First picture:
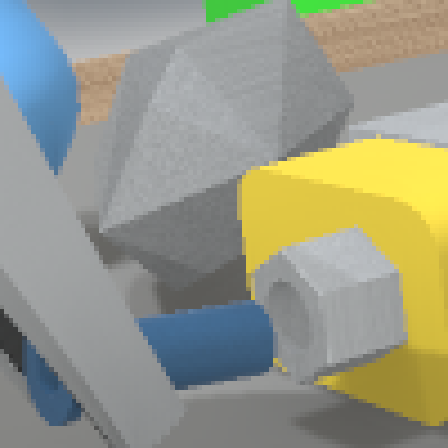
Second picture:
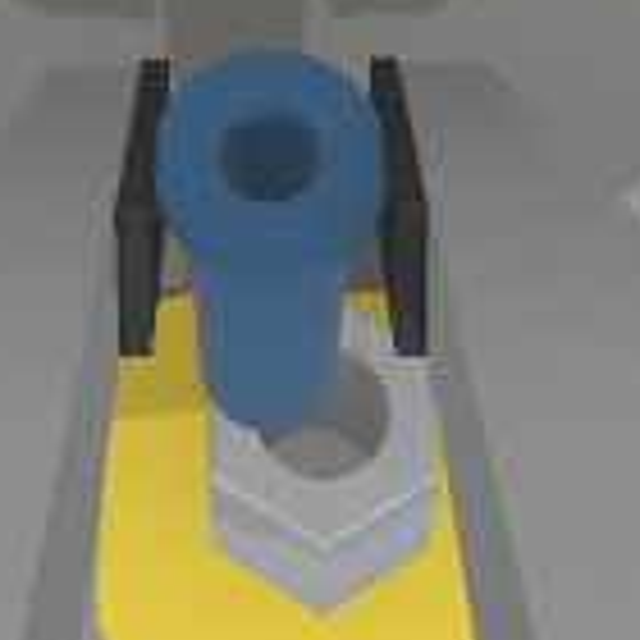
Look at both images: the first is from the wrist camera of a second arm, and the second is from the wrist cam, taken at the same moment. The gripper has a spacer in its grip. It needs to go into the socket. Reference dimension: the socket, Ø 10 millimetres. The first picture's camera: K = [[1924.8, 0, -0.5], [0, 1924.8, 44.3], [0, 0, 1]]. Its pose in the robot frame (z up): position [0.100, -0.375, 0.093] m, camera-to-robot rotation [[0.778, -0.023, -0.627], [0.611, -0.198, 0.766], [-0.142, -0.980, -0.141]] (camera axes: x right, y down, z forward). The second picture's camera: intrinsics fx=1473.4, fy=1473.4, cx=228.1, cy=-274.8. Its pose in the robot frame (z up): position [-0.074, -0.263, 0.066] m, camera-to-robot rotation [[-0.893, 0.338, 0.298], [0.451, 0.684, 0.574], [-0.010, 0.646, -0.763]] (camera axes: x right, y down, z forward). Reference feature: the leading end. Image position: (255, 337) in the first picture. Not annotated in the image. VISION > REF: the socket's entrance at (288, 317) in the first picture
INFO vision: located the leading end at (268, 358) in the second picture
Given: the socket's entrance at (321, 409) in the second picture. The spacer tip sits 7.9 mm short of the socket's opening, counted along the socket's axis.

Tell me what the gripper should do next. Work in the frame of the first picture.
Swing the spacer's tail end 6 degrees toward the bottom of the picture, pivoting on its leading end. Move the spacer 1.2 mm toward the top of the picture and 3.7 mm to the far side. Then push it straight in.
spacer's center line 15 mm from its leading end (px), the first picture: (154, 354)
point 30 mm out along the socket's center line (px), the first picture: (91, 377)
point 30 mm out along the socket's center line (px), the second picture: (331, 176)
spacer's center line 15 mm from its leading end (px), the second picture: (269, 268)
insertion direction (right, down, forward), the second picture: [0.02, 0.76, 0.65]
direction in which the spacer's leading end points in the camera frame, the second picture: [0.01, 0.69, 0.73]
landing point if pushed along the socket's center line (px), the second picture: (268, 411)
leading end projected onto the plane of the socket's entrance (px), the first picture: (305, 322)
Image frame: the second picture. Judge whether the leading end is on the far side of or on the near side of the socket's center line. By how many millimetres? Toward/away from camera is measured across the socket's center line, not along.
near side, 0.3 mm
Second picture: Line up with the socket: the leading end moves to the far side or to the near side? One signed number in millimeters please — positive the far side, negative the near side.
0.3
